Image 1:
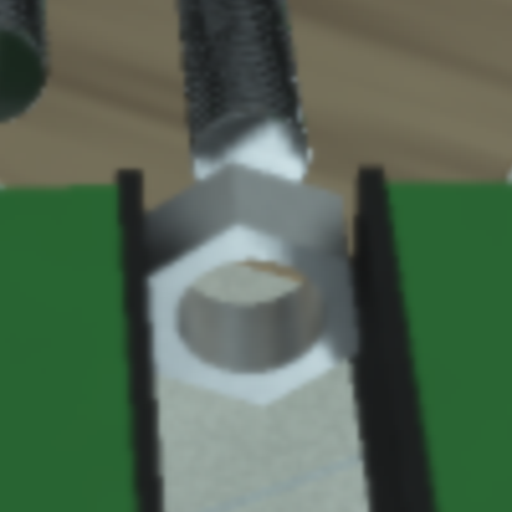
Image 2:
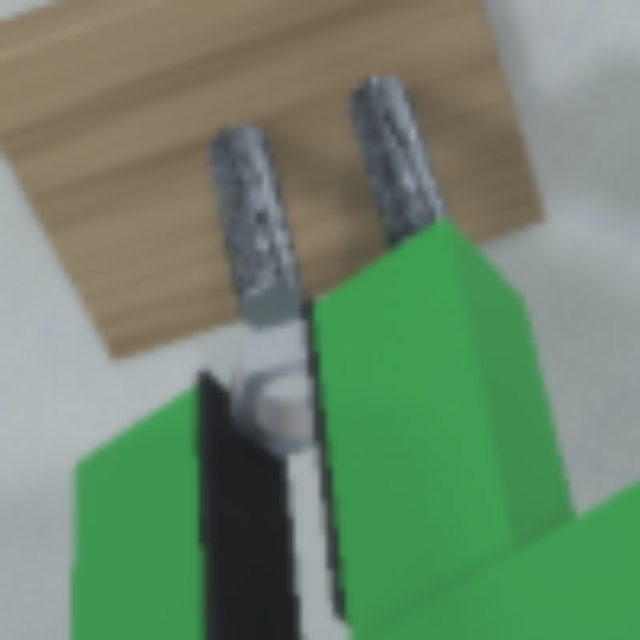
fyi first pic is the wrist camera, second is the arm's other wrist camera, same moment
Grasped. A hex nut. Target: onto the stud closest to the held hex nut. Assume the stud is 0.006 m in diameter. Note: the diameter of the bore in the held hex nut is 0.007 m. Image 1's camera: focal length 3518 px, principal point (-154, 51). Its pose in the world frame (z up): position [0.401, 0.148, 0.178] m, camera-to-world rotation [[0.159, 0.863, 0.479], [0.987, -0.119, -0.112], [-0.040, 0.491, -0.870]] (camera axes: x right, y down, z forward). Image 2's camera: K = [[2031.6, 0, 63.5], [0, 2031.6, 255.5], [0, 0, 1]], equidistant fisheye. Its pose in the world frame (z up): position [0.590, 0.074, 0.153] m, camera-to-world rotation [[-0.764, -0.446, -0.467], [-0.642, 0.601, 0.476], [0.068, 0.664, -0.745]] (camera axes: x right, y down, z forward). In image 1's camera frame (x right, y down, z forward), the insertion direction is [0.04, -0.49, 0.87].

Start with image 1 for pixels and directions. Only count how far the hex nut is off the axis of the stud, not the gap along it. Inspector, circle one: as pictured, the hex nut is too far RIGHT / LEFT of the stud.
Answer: Left
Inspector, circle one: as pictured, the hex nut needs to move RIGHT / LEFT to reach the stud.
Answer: Right
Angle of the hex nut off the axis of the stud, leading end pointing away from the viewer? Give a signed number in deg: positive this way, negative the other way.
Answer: -6
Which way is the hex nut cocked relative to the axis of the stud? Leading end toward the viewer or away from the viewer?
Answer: toward
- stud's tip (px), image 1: (250, 162)
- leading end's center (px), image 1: (245, 248)
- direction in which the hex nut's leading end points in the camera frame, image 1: [0.05, -0.59, 0.81]
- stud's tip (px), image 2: (272, 309)
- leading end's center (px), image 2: (291, 367)
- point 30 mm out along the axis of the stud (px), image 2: (328, 580)
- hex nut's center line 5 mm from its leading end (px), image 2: (296, 406)
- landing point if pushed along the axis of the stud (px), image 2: (278, 304)
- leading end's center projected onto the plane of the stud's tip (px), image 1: (236, 164)
